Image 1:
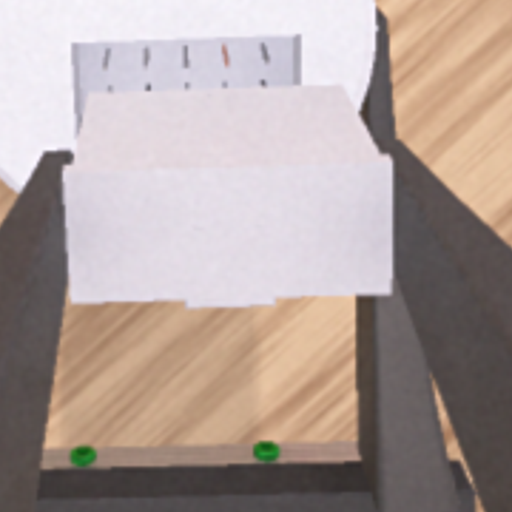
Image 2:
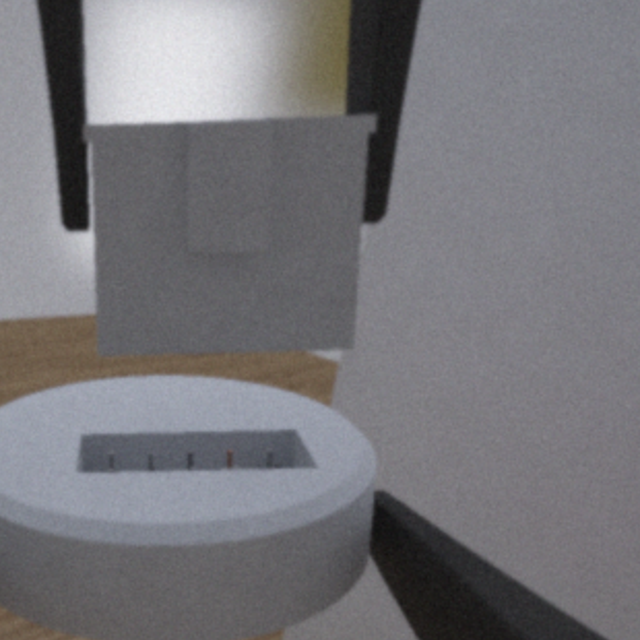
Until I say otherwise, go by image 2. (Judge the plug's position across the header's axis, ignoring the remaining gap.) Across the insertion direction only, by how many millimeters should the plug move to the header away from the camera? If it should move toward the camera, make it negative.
+1.6 mm
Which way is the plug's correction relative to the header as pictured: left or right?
Left
